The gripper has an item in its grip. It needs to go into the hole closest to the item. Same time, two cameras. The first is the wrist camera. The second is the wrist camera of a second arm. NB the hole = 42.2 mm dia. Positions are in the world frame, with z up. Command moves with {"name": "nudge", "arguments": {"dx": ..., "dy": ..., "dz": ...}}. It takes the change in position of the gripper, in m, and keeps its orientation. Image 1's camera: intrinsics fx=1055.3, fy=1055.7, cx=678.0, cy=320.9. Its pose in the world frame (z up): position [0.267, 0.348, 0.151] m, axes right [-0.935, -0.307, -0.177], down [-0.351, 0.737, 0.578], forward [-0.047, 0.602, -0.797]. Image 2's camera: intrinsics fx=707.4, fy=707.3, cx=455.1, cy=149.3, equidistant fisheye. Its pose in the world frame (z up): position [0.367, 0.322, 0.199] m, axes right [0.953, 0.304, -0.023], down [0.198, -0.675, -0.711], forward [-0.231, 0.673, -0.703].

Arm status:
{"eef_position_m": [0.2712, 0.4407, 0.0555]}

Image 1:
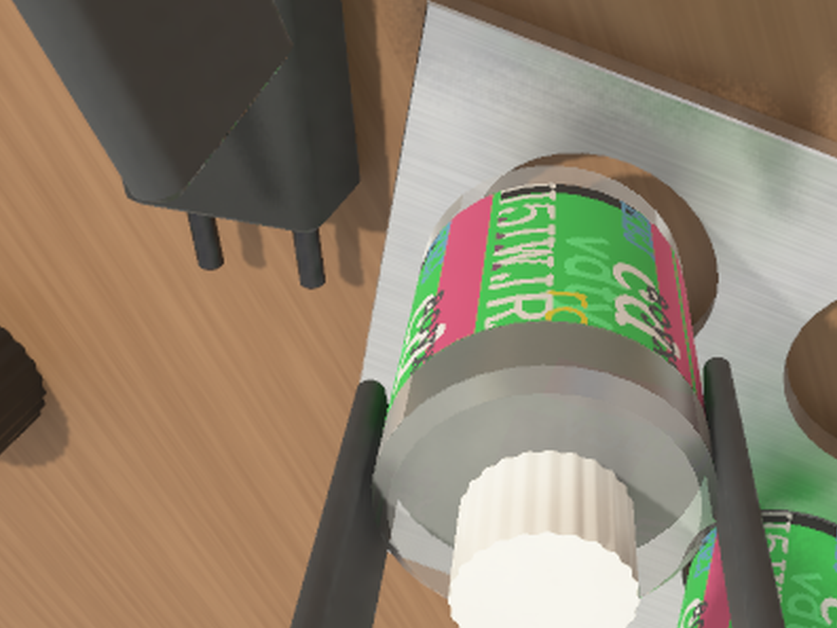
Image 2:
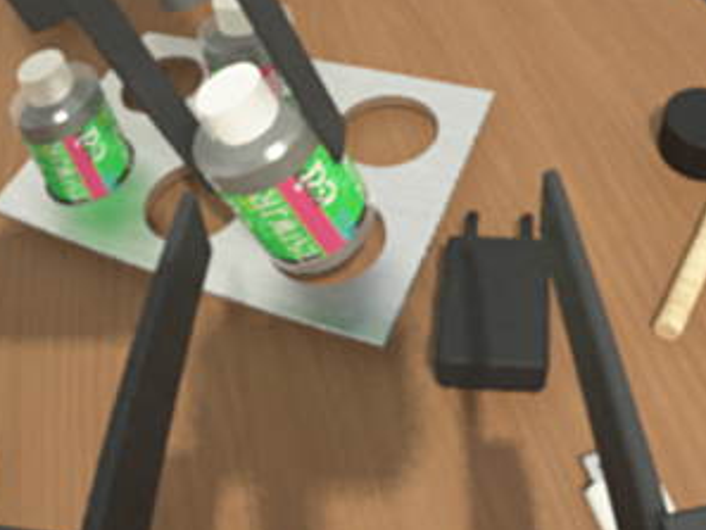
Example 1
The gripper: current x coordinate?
0.2712 m
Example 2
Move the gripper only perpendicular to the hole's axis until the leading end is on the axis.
{"name": "nudge", "arguments": {"dx": -0.0043, "dy": 0.0068, "dz": 0.0000}}
